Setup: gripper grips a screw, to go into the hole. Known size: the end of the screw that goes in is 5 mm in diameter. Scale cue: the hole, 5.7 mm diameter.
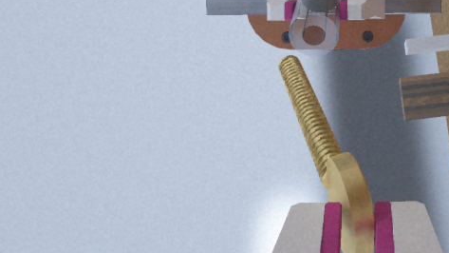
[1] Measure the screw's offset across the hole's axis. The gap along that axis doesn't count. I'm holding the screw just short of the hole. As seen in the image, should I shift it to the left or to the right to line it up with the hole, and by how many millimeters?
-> To the right, 4.5 mm

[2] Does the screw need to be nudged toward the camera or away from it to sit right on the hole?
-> Toward it

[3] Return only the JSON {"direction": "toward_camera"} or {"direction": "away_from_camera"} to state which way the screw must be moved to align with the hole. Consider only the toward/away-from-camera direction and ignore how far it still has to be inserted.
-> {"direction": "toward_camera"}

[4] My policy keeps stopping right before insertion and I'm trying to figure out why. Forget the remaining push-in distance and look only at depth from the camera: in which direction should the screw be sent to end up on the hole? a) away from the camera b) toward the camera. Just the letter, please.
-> b

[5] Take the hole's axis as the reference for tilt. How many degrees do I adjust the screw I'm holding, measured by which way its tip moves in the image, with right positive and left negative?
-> 20°

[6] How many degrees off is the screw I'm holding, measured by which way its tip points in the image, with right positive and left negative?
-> -20°
